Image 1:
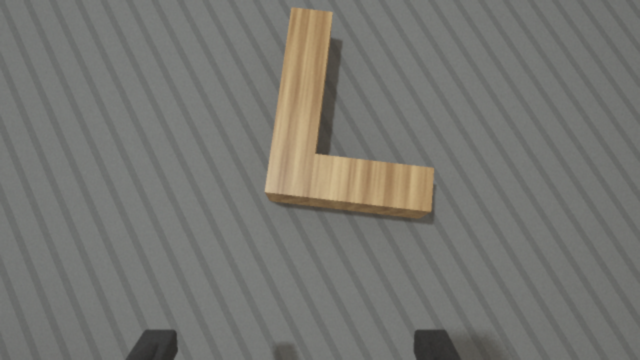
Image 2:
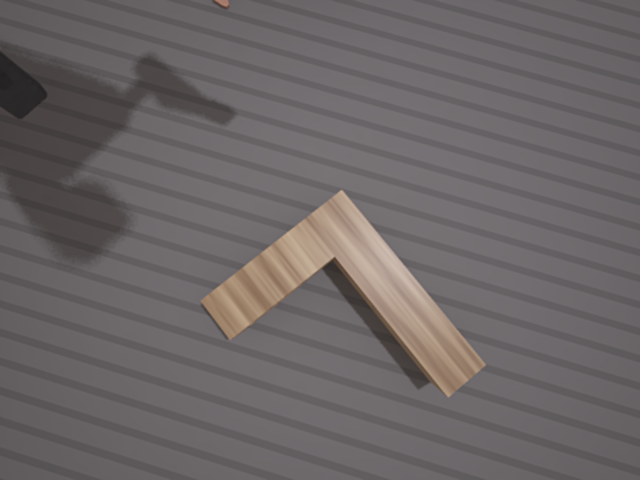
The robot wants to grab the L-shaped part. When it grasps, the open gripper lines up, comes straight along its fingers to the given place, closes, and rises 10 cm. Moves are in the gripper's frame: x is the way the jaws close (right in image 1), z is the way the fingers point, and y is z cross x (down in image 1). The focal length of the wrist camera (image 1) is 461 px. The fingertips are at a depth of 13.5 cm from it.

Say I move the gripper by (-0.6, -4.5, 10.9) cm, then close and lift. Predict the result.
The fingers miss it, and close on air.
